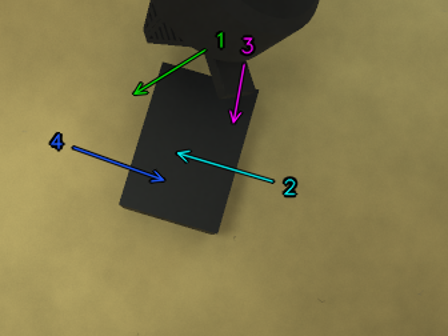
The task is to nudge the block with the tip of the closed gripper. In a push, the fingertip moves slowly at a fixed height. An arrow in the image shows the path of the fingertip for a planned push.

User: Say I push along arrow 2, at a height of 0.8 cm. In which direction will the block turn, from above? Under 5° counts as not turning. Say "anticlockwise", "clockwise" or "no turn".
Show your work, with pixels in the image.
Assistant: The push goes from (272, 181) to (177, 153).
In the image, it goes mostly left.
The center of mass is at (187, 152).
The push's line passes through the center of mass.
Pushing left, through the center of mass, slides it with almost no turn.
Answer: no turn
